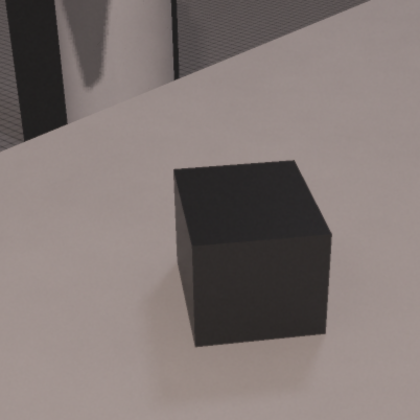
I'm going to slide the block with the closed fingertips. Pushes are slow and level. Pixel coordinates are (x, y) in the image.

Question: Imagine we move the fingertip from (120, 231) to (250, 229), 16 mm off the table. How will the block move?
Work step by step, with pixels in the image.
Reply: In the image, it goes mostly right.
The center of mass is at (247, 249). Projected to the push's height, it's at (247, 261).
The push's line passes above the center of mass.
Pushing right, above the center of mass, turns it clockwise.
Answer: It slides, and turns clockwise by about 40° (seen from above).
